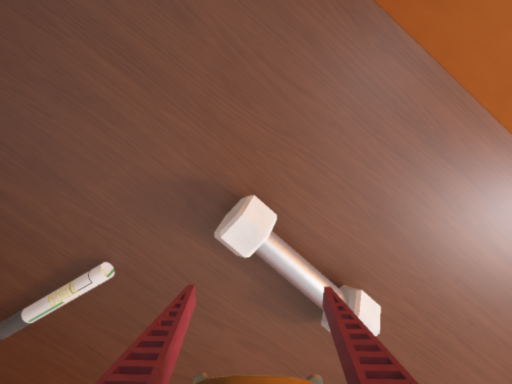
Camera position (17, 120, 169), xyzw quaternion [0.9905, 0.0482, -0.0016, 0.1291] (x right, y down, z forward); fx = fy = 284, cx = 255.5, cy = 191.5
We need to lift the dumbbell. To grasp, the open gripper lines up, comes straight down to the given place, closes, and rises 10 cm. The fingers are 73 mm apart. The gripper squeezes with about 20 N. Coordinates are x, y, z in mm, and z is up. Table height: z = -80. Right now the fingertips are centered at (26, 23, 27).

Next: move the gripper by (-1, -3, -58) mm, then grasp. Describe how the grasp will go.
The fingers miss it, and close on air.
